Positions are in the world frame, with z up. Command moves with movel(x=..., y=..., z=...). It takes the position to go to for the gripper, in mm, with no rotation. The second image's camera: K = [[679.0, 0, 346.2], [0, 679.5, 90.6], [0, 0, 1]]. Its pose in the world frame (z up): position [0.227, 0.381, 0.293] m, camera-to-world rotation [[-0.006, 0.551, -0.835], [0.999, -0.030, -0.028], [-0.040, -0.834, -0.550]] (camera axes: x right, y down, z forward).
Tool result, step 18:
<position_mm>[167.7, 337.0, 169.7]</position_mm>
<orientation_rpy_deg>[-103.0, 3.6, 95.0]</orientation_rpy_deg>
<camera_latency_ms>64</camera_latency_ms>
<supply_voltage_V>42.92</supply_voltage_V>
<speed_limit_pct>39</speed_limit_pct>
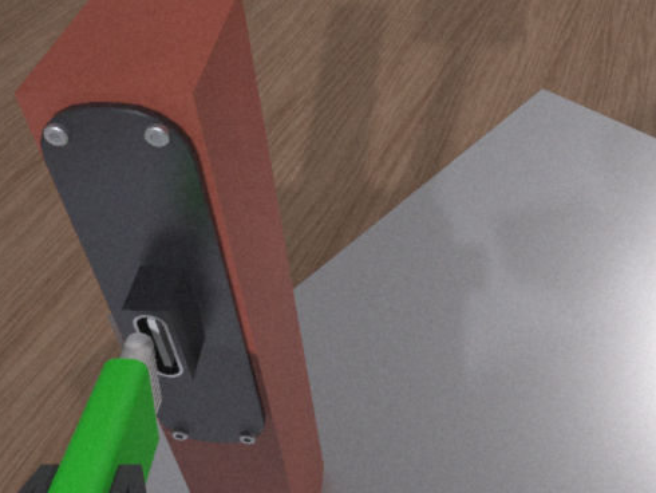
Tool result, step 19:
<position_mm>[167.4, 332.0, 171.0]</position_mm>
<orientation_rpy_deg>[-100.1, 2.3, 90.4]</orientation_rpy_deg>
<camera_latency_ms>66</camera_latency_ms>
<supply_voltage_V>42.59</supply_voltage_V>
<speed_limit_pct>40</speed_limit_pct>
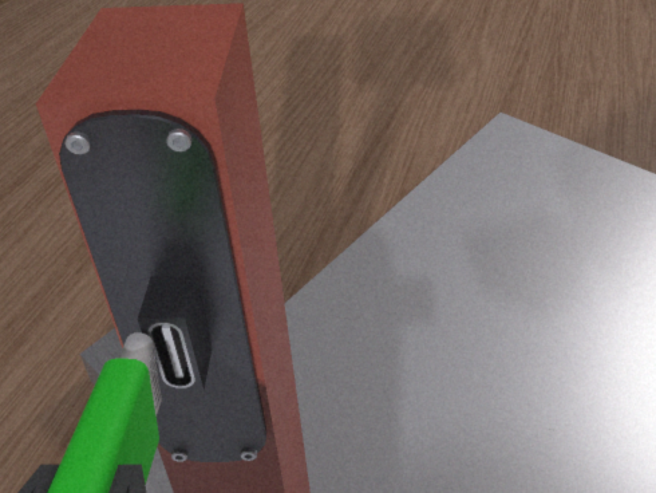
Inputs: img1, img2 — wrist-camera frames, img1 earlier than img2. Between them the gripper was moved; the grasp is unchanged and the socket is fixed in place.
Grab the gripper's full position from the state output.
[167.4, 332.0, 171.0]
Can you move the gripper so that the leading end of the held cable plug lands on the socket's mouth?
movel(x=164.2, y=337.2, z=170.9)
